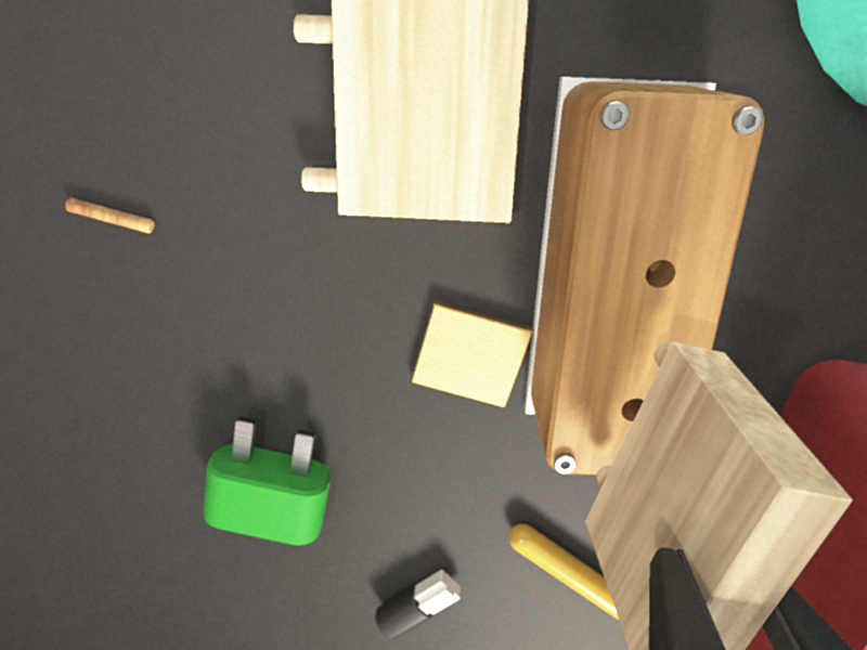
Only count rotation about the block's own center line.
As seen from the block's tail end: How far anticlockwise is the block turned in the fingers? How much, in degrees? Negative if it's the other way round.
-1.9
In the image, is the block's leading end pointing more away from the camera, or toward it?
away
